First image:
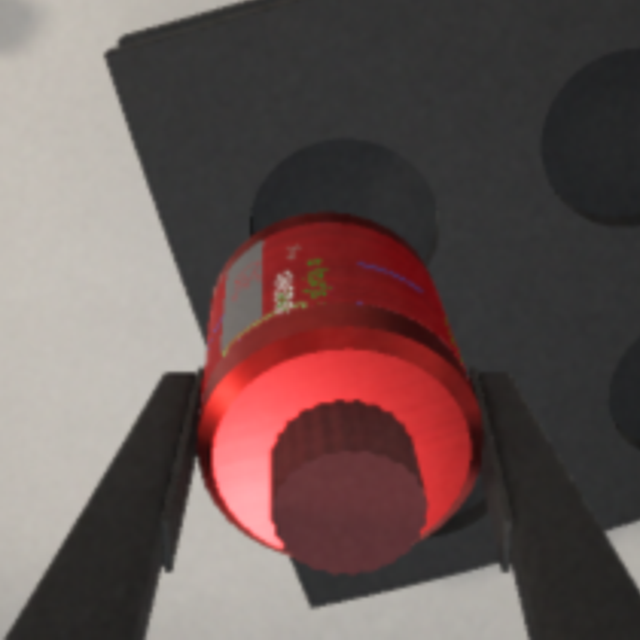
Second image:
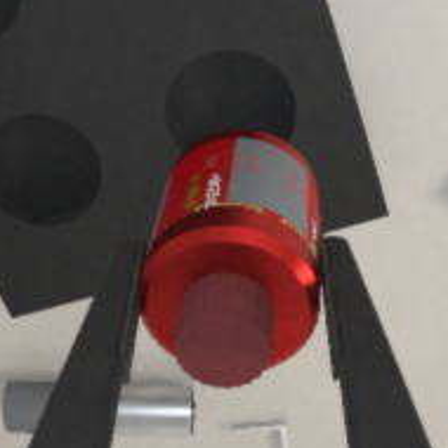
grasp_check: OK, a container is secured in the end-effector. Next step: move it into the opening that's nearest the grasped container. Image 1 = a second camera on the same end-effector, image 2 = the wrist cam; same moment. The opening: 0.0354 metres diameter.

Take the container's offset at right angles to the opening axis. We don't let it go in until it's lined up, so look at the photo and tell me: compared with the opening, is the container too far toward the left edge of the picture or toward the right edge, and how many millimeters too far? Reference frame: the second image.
Toward the right edge, 3.5 mm
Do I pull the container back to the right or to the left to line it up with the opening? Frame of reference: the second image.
left
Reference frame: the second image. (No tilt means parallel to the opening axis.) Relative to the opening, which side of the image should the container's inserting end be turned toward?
Left
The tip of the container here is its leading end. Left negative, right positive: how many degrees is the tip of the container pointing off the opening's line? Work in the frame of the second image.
3°
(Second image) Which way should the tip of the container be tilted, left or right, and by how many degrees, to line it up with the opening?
Left, 3 degrees
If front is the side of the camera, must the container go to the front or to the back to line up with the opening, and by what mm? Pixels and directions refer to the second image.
To the front, 1.7 mm.
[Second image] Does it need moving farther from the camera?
No.
